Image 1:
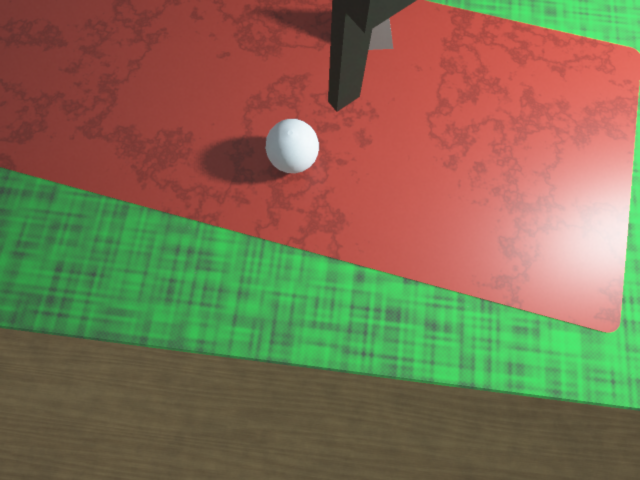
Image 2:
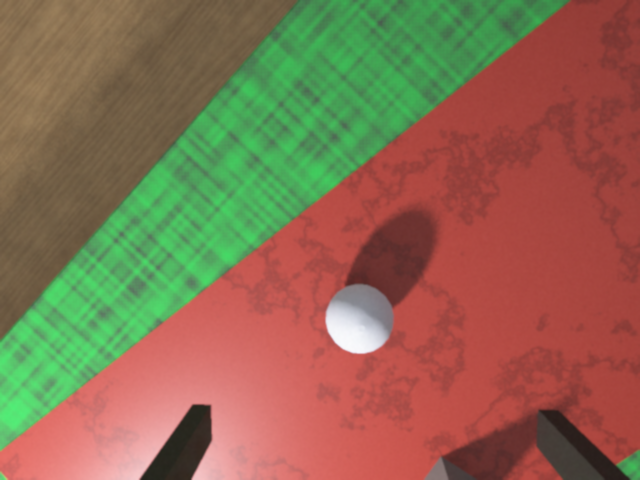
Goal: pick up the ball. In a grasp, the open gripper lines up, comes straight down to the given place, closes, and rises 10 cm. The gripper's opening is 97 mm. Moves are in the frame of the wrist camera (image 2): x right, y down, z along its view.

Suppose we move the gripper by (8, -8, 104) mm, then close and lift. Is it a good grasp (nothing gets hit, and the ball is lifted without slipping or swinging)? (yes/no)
no

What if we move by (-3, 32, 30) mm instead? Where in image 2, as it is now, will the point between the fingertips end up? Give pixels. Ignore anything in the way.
(354, 474)

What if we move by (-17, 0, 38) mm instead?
(315, 381)
